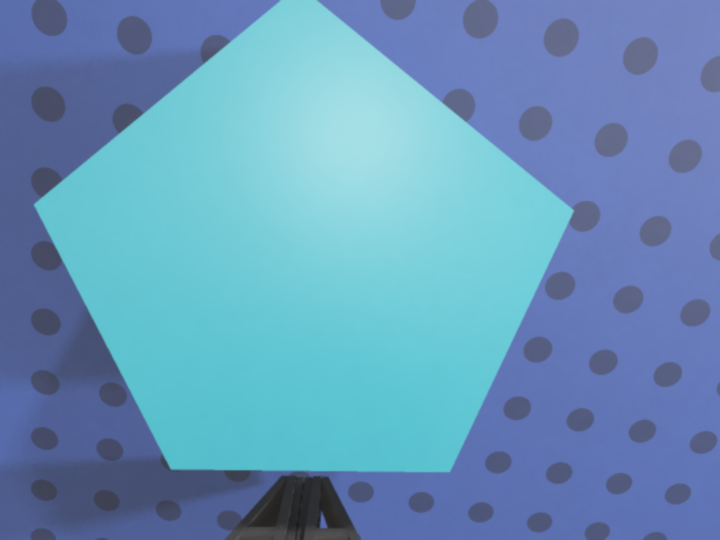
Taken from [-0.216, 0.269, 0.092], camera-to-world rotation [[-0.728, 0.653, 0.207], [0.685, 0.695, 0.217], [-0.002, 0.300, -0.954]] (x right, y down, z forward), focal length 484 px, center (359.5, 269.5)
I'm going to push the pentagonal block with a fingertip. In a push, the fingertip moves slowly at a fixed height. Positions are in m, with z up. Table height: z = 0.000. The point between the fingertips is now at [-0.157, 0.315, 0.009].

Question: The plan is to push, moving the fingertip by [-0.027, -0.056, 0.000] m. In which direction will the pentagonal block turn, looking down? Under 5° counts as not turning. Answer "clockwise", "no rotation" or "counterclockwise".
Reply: clockwise
